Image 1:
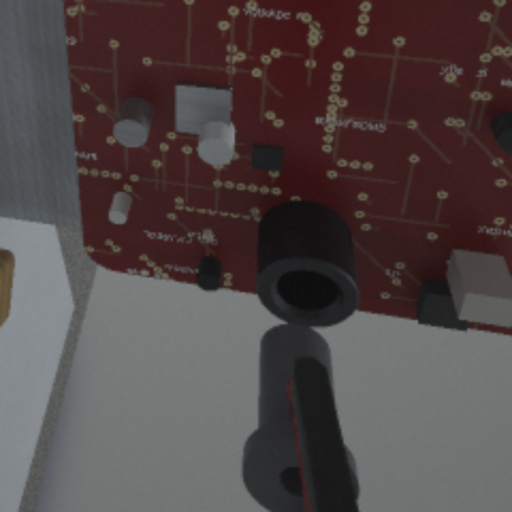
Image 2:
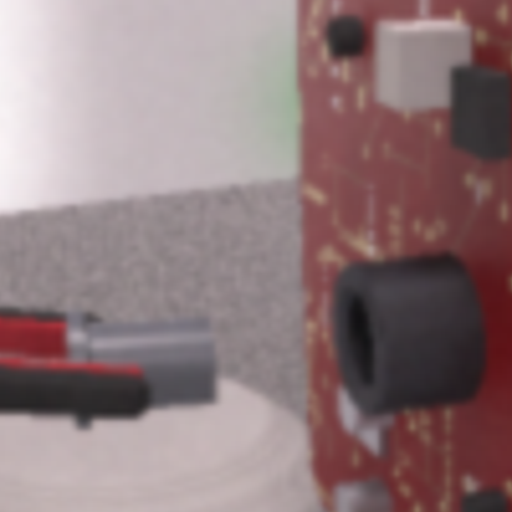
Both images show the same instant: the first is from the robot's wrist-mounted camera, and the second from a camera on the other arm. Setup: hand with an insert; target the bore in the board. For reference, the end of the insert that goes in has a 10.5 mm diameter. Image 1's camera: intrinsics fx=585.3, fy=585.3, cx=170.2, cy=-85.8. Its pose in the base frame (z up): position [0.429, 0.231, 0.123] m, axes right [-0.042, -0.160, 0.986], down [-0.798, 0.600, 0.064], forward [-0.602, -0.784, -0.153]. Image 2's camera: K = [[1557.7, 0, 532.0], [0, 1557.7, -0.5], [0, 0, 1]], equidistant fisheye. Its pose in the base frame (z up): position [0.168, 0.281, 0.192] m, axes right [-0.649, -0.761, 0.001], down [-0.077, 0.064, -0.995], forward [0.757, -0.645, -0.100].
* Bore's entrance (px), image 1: (307, 295)
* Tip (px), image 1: (295, 351)
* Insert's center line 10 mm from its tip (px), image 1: (297, 423)
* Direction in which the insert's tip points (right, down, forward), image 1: [0.17, -0.26, 0.95]
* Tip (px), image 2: (211, 360)
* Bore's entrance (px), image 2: (355, 340)
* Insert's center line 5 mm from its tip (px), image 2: (169, 363)
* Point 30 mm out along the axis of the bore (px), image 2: (98, 370)
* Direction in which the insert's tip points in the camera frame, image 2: [0.95, -0.03, 0.31]
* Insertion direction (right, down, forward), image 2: [0.90, -0.04, 0.43]
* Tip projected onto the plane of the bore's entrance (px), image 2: (332, 345)
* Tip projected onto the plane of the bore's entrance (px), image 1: (292, 259)
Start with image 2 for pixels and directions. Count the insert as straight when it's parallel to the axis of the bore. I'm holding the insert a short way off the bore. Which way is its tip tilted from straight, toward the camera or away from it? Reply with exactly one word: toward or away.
toward
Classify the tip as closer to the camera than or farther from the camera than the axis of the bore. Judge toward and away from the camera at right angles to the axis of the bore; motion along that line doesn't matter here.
Farther
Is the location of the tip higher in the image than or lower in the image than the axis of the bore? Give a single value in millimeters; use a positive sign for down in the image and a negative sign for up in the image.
0.3
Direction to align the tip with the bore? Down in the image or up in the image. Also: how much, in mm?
0.3 mm up
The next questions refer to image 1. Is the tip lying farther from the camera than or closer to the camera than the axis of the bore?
Closer
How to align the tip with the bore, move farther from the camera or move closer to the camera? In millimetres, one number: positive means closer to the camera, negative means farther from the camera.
-8.7
